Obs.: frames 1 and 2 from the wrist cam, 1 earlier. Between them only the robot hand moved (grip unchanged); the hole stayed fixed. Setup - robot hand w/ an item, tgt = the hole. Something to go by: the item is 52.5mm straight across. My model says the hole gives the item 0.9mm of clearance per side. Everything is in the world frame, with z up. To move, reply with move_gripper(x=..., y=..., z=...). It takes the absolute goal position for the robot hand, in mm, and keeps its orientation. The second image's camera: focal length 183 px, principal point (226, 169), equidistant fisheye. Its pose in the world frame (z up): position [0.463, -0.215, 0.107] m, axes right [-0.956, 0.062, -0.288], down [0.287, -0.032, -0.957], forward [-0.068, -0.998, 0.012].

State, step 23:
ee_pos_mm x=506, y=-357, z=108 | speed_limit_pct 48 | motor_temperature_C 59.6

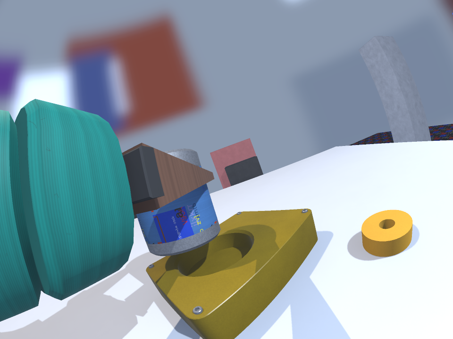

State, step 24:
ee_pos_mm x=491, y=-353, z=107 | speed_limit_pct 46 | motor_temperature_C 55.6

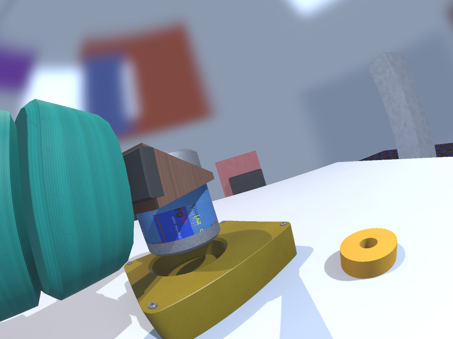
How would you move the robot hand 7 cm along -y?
move_gripper(x=491, y=-423, z=107)
